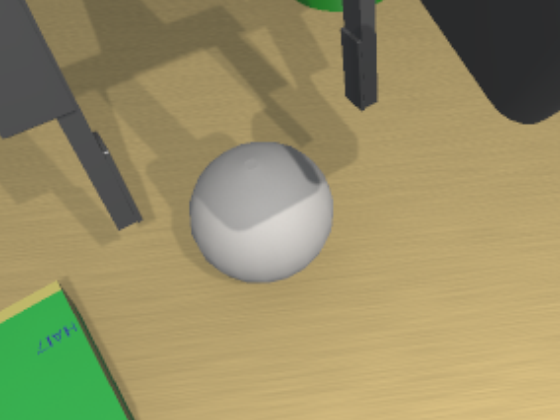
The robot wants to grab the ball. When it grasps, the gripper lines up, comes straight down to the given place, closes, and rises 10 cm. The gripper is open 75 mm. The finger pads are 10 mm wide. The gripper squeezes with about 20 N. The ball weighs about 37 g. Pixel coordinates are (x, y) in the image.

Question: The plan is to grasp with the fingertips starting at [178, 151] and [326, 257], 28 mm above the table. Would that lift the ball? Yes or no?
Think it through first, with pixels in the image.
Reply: Way in: clear.
The fingers overlap it by 21 mm from their tips.
Width at the pads: 47 mm
Once gripped, the pads press on it about 10° from head-on.
Weight: about 37 g
Center of mass: [263, 211], 2 mm horizontally from the middle of where it's gripped
The pads can hold that.
Answer: Yes
